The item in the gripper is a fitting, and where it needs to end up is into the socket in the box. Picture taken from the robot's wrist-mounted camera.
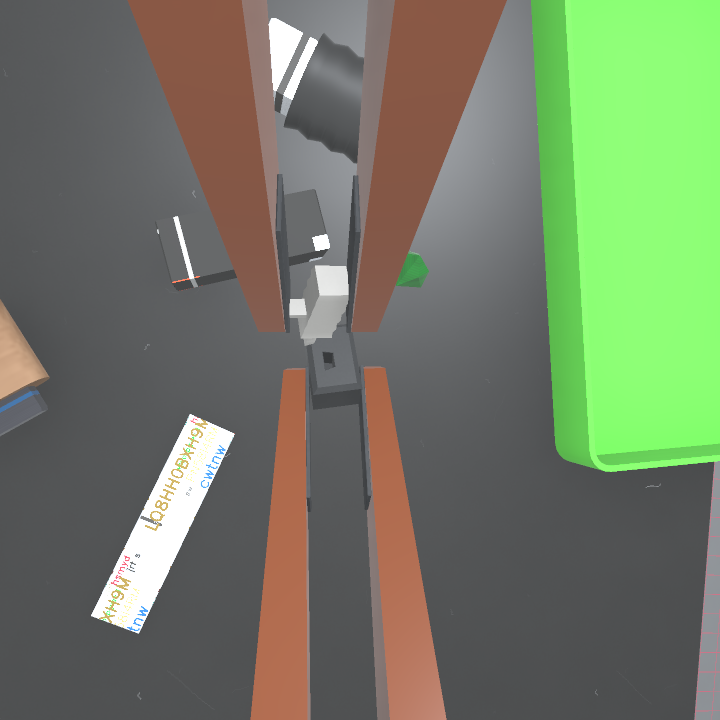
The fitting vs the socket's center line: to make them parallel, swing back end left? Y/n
Yes
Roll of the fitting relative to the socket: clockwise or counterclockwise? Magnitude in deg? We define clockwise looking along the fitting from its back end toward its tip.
0°
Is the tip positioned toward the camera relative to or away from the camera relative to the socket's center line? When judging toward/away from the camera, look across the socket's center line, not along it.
Away
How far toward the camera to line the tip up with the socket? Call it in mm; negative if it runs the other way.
1.6
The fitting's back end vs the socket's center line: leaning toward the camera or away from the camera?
Away
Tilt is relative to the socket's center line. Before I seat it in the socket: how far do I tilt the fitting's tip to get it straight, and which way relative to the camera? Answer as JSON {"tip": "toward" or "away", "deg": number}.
{"tip": "away", "deg": 2}
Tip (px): [307, 337]
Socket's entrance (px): [328, 360]
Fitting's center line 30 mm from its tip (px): [331, 283]
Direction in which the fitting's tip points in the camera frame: [-0.28, 0.42, 0.86]
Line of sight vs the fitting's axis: 30°
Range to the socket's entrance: 19.3 cm
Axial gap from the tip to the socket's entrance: 13.3 mm
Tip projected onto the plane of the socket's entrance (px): [308, 355]
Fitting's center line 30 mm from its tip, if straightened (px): [306, 285]
